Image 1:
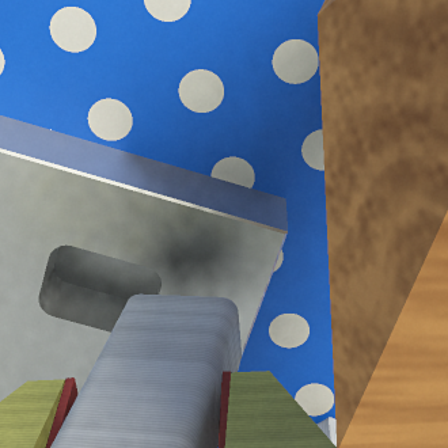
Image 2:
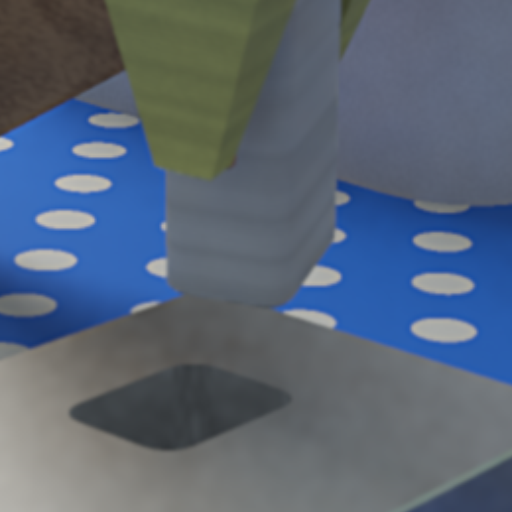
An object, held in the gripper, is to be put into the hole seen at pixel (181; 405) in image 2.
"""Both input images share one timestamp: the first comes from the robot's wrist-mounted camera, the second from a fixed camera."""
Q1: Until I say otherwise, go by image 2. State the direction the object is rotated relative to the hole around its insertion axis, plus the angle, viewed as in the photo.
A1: counterclockwise, 21.0°
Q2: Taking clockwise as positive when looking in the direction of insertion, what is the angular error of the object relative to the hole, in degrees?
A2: -21.0°
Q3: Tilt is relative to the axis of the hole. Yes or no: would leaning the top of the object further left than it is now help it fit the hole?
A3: no
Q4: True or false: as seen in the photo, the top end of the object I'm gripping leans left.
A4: True
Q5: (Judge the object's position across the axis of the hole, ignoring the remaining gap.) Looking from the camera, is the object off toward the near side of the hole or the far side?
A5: Far side
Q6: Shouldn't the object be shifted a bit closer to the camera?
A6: Yes
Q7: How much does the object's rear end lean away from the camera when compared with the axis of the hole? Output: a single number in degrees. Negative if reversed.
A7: -8.2
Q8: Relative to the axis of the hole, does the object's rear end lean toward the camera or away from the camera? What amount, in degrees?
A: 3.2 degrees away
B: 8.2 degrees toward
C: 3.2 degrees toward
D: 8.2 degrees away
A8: B
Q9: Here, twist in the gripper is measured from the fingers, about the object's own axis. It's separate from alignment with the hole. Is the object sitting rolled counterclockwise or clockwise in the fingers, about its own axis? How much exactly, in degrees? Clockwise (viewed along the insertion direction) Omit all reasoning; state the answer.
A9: Counterclockwise, 0.1 degrees
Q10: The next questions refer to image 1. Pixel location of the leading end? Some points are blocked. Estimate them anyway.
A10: [185, 328]
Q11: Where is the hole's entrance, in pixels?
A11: [99, 292]
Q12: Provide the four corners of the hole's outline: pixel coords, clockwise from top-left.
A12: [53, 240], [166, 272], [144, 341], [34, 311]
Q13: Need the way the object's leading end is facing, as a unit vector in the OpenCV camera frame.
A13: [0.16, -0.36, 0.92]
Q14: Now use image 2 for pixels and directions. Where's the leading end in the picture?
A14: [252, 263]
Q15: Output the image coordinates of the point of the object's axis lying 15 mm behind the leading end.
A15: [253, 142]
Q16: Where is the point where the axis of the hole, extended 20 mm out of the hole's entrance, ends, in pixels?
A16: [186, 228]
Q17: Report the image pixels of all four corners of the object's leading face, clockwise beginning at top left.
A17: [225, 219], [333, 236], [281, 310], [167, 291]
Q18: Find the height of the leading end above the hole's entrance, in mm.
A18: 10.9 mm
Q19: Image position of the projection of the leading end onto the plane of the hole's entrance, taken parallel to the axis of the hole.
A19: [248, 353]
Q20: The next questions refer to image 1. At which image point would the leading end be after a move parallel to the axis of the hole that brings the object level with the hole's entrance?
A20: [190, 295]
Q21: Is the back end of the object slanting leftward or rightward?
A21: It slants leftward.
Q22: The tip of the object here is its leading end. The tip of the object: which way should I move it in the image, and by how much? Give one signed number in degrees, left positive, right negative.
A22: 7.6°
